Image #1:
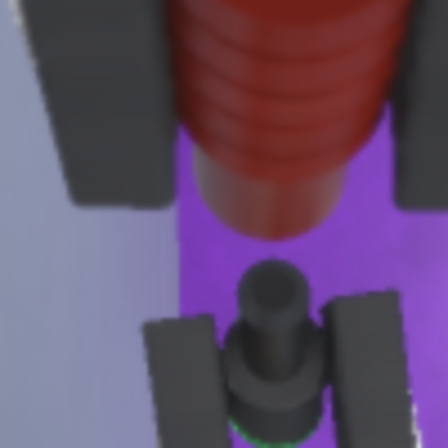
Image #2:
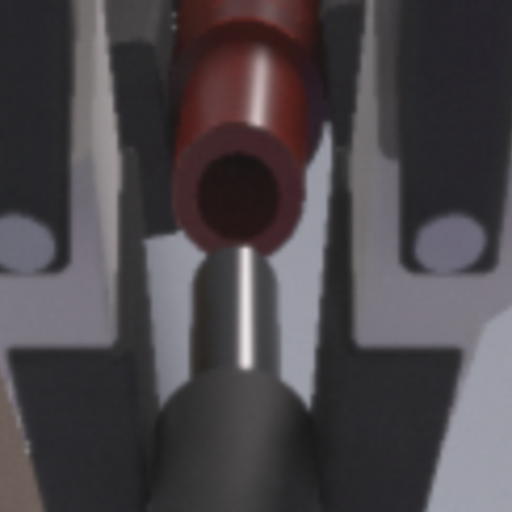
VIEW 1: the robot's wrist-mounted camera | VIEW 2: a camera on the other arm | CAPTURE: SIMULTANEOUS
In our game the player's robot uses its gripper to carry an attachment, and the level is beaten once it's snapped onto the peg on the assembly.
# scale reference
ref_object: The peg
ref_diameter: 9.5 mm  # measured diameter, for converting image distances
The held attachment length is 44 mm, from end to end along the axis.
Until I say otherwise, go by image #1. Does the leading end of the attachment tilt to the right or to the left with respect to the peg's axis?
left

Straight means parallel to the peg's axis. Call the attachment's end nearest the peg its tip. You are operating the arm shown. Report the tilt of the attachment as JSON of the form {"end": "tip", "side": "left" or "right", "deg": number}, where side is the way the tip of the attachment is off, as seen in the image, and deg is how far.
{"end": "tip", "side": "left", "deg": 2.8}

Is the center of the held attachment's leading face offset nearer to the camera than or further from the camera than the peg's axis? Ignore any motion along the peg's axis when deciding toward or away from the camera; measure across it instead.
further

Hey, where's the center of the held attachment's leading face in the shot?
(270, 167)

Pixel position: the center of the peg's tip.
(273, 289)

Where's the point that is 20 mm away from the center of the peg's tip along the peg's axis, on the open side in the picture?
(272, 224)

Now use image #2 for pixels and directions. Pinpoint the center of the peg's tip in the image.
(235, 281)

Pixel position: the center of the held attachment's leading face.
(238, 198)

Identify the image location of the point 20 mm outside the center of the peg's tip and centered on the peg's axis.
(235, 181)

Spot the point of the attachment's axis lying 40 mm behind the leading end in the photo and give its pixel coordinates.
(252, 37)

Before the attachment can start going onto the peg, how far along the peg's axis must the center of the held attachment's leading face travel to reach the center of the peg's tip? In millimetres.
24.7 mm

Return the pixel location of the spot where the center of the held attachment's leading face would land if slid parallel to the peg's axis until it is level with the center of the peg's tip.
(238, 319)

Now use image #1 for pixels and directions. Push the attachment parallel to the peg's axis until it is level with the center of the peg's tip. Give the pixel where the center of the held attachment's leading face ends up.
(272, 256)

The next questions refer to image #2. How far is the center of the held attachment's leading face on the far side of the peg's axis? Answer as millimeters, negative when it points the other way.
4.2

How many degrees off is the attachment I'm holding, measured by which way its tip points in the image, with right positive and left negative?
-2.8°

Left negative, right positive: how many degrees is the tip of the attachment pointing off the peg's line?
-2.8°
